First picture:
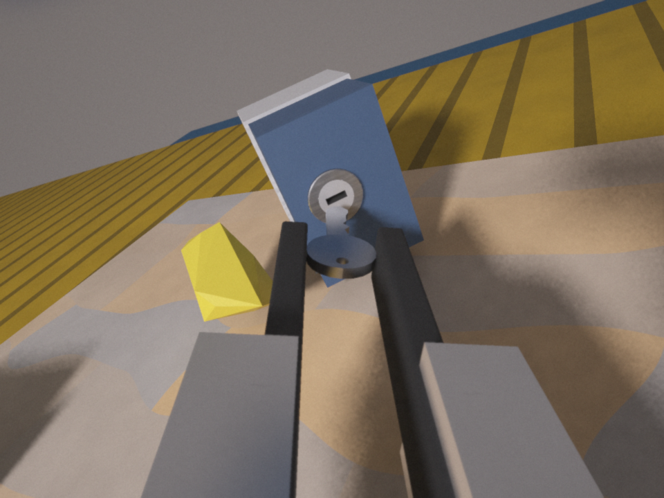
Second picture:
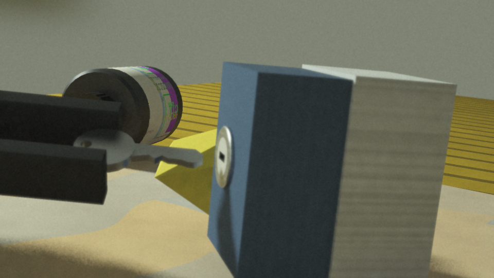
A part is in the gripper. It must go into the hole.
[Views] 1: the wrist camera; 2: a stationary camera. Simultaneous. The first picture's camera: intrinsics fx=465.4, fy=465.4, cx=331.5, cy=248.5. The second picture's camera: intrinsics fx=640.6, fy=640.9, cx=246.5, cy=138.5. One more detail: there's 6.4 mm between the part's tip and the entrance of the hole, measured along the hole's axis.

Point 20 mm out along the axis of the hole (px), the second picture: [167, 154]
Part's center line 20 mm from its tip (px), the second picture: [147, 154]
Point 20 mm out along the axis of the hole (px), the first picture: [351, 214]
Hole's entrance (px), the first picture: [336, 197]
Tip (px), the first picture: [336, 209]
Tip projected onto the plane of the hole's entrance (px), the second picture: [220, 160]
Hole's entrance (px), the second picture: [222, 156]
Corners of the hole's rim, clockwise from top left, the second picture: [219, 150], [225, 155], [224, 163], [219, 158]
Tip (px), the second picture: [202, 159]
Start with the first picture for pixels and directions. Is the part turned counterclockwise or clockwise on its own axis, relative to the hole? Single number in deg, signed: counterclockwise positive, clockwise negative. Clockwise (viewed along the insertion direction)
-26
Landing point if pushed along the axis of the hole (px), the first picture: [332, 204]
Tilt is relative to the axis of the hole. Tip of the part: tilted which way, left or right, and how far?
13° to the right
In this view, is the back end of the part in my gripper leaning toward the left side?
Yes
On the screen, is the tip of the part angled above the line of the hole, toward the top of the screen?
Yes
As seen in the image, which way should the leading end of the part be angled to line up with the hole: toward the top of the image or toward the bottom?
bottom
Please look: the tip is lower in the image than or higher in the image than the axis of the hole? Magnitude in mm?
Lower, 2.6 mm
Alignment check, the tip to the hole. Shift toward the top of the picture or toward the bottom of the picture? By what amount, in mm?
Up, 2.6 mm
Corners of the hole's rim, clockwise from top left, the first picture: [325, 199], [344, 189], [347, 196], [327, 205]
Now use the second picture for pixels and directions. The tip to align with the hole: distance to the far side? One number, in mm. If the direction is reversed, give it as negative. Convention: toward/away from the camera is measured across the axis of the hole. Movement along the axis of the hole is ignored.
-2.7
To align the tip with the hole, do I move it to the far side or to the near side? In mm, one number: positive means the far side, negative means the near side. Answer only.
-2.7
